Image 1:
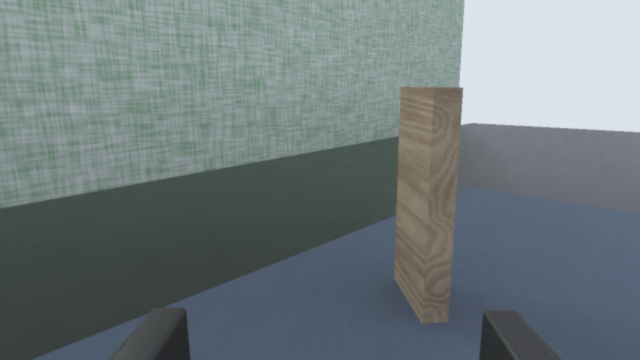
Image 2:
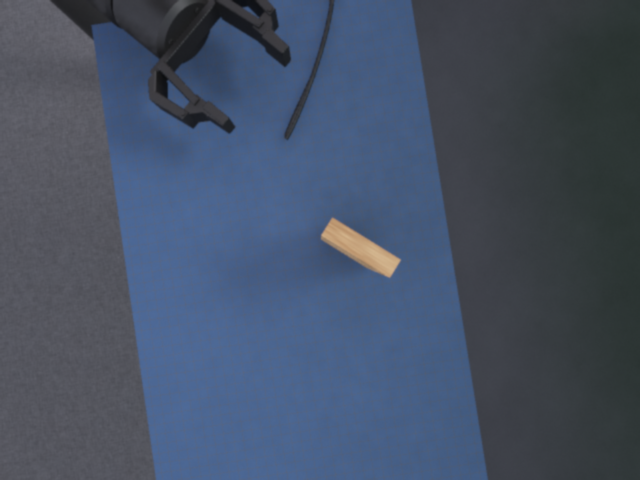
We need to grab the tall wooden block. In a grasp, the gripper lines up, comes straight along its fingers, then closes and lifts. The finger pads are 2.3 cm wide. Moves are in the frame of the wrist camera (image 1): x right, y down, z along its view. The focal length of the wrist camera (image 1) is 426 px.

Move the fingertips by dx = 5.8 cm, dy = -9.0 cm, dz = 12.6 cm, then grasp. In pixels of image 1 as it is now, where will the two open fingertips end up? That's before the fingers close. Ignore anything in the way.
(368, 94) and (499, 93)

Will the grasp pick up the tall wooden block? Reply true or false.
true
